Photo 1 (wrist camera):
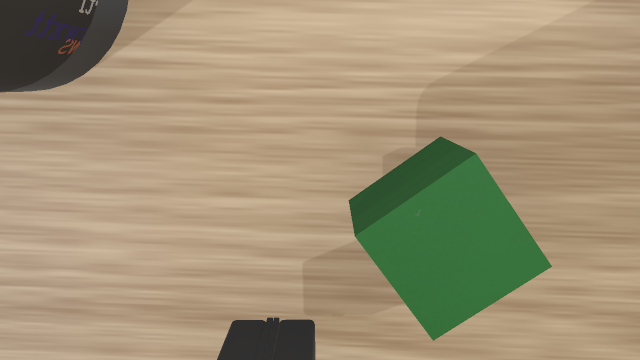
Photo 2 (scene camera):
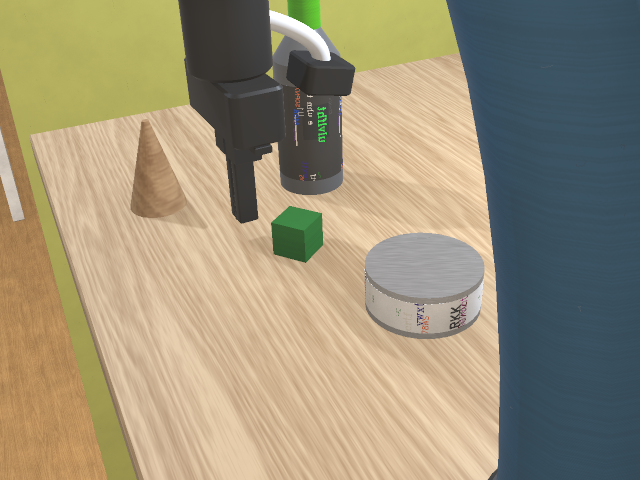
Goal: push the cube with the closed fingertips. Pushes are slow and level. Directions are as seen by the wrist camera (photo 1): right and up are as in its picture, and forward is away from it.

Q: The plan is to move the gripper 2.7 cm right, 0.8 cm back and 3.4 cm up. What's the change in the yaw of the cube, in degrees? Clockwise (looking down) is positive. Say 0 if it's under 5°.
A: 38
